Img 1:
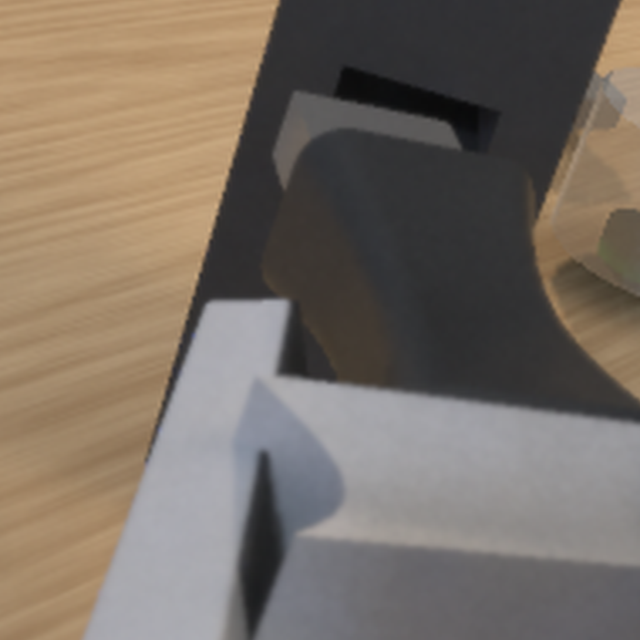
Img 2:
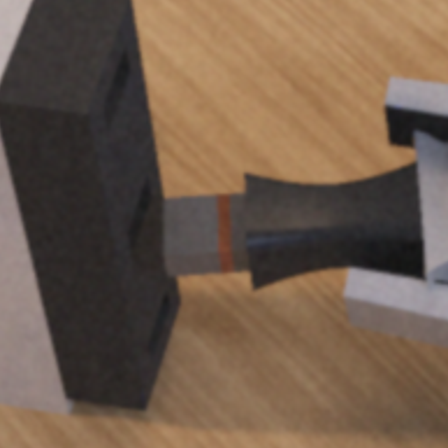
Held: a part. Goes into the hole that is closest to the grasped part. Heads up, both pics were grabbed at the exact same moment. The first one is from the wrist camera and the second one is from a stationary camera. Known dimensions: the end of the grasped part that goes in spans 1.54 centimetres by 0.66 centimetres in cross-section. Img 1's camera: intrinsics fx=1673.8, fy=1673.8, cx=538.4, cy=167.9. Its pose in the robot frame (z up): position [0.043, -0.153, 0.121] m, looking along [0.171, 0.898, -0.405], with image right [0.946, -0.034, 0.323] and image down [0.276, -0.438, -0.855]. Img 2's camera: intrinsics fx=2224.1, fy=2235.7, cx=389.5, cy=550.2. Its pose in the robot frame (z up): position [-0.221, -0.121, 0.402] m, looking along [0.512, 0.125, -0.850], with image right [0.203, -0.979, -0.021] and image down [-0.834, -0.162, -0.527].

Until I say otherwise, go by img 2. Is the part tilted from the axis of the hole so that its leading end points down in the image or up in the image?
Down
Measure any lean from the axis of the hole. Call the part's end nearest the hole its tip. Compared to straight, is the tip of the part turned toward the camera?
Yes
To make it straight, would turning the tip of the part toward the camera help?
No
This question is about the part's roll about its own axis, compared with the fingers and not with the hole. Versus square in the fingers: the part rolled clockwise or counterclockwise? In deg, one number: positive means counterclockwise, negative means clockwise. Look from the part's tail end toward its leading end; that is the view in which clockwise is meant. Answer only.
-23
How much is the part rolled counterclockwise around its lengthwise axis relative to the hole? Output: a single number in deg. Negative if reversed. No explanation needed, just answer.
-2
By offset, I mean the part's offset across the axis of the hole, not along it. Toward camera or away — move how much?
3.0 mm away from the camera.
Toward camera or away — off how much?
3.0 mm toward the camera.
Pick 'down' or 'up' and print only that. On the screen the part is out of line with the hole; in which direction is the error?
down
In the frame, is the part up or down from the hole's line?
It's down from the line in the frame.
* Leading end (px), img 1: x=360, y=135
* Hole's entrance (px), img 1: x=412, y=120
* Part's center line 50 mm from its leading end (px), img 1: x=503, y=481
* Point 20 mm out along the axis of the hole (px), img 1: x=404, y=215
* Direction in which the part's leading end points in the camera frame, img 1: [-0.28, -0.49, 0.82]
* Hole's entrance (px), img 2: x=139, y=214
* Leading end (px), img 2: x=165, y=237
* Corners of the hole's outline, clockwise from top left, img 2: x=147, y=173, x=151, y=196, x=131, y=256, x=127, y=233
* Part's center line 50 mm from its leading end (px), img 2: x=412, y=221
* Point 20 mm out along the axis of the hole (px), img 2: x=235, y=228
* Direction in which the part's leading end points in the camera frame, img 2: [-1.00, 0.07, -0.01]
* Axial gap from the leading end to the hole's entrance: 6.6 mm
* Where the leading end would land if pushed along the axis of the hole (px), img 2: x=133, y=232
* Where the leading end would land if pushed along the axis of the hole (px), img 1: x=364, y=106
